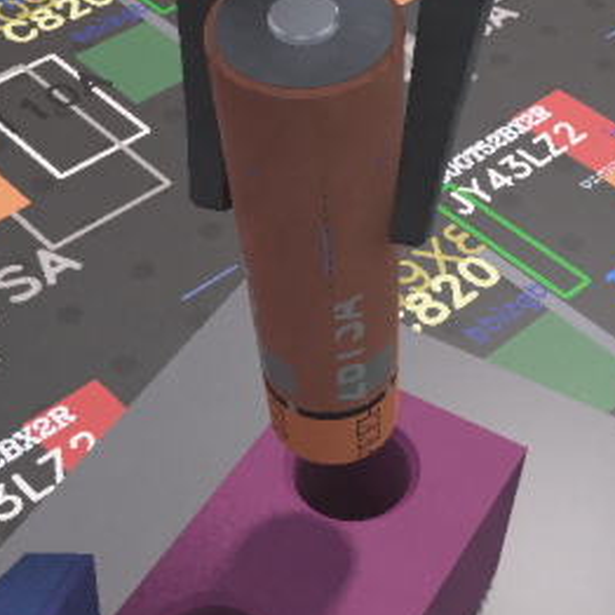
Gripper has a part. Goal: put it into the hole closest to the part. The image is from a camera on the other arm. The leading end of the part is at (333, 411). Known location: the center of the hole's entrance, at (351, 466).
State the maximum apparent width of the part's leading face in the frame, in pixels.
127

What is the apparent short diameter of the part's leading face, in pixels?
105

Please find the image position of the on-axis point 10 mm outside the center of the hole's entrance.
(352, 433)

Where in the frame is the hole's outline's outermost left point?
(291, 466)

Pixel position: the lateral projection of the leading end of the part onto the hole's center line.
(352, 382)

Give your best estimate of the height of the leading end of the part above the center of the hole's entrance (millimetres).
24.0

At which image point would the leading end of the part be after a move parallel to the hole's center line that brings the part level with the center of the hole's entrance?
(334, 493)

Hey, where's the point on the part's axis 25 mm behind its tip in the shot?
(326, 311)

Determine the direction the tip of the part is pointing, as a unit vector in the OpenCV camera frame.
[0.02, 0.44, 0.90]

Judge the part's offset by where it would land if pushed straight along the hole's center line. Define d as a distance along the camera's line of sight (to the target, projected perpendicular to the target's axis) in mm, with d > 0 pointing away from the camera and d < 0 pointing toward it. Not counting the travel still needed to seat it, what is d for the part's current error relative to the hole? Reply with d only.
-6.3

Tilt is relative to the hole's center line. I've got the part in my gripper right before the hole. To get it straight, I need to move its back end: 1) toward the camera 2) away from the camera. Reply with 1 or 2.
2

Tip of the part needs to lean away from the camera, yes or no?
No

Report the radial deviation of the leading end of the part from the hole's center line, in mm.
7.1
